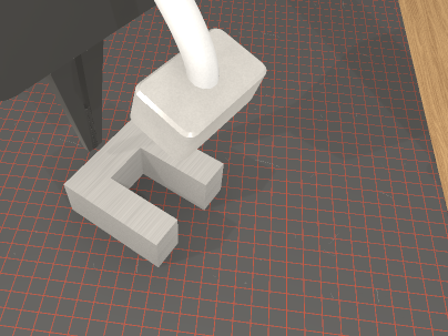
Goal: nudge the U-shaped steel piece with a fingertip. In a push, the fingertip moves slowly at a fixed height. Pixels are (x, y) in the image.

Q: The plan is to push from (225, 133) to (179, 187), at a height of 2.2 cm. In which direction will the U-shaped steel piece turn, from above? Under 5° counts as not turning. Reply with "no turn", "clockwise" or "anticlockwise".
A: clockwise
